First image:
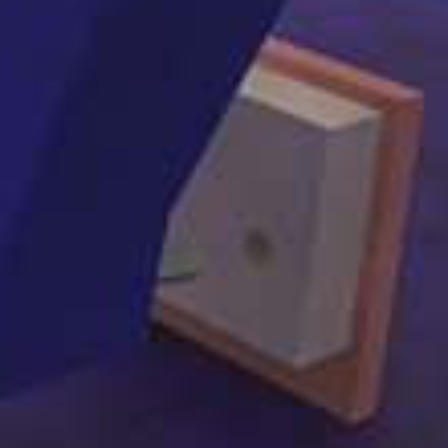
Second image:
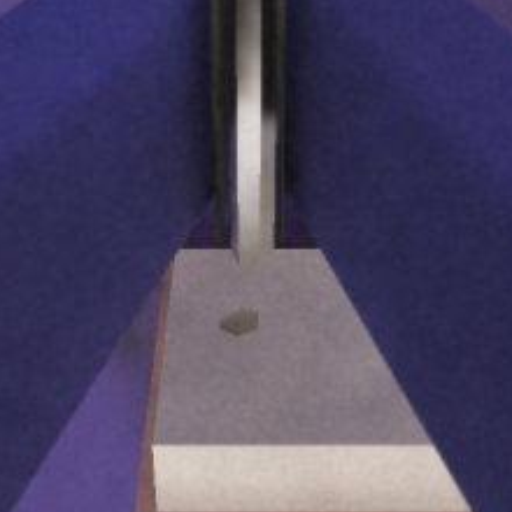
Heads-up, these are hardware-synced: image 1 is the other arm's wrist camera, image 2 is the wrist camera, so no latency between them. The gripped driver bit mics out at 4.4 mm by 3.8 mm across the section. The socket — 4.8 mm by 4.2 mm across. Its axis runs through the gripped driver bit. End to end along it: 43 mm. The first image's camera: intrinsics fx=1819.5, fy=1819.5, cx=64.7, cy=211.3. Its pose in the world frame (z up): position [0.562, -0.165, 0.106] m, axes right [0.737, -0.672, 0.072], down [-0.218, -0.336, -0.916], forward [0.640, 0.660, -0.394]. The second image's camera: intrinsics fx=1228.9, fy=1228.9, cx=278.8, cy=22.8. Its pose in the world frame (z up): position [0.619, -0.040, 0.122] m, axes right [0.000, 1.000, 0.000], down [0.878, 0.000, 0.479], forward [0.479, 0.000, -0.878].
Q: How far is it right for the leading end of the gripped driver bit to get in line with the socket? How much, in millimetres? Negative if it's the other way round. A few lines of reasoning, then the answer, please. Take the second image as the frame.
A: Tip at [252, 256], socket at [238, 320]
Gap along the axis ≈ 9.1 mm
Pushed straight in, it lands at [253, 323]
Its miss has a component of 14.8 px right
Scale that way ≈ 9.29 px/mm
Offset = 14.8 / 9.29 = 1.6 mm
=> -1.6
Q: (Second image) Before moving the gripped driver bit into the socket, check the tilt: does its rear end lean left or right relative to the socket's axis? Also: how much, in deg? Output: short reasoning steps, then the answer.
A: Tip at [252, 256]
30 mm back along its center line: [252, 23]
If it were straight, that would be at [249, 0]
The difference has a component of 2.8 px right
At about 10.99 px/mm, that's 2.8 / 10.99 = 0.3 mm
Its rear end leans asin(0.3 / 30) = 1° that way, so its tip points left
=> right, 1°
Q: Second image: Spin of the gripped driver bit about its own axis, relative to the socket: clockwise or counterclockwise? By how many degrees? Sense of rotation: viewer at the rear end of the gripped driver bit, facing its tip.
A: counterclockwise, 20°
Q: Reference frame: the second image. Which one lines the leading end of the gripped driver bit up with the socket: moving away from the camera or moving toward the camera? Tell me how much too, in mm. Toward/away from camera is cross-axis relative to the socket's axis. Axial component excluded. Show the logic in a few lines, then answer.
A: The second image: tip at [252, 256], socket at [238, 320]
The first image: tip at [193, 259], socket at [258, 249]
Let g be the gap along the axis, d the offset away from the second image's camera, and s the offset to the right in the second image
s ≈ 1.6 mm
In the second image it looks 6.5 mm out along the axis: 0.74 g + 0.67 d - 0.01 s = 6.5
In the first image it looks -1.2 mm across the axis (down is positive): 0.84 d - 0.54 s = -1.2
Solving: g = 9.2 mm, d = -0.4 mm
=> away, 0.4 mm
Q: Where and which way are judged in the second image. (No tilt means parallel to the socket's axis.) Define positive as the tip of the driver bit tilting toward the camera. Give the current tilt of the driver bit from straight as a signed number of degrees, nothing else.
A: -7
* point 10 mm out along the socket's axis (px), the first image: [198, 269]
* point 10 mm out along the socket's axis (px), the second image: [237, 247]
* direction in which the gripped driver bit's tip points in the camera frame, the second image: [-0.01, 0.81, 0.59]
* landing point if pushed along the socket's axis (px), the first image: [248, 241]
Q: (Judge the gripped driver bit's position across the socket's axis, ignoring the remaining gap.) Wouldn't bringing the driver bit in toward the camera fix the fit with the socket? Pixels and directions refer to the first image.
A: Yes
